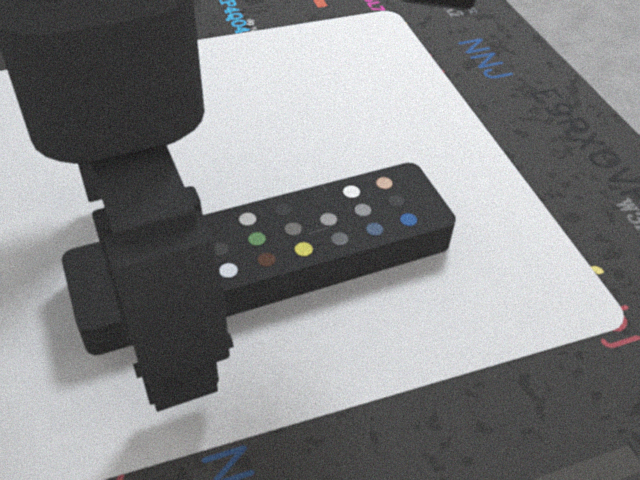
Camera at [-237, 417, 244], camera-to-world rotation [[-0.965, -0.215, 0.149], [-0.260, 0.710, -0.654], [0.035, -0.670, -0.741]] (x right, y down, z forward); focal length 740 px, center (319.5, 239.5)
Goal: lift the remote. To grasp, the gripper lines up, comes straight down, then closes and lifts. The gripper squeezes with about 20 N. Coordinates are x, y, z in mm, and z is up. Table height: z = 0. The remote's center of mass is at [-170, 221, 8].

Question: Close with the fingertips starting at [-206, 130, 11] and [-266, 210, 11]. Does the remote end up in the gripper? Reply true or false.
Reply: true
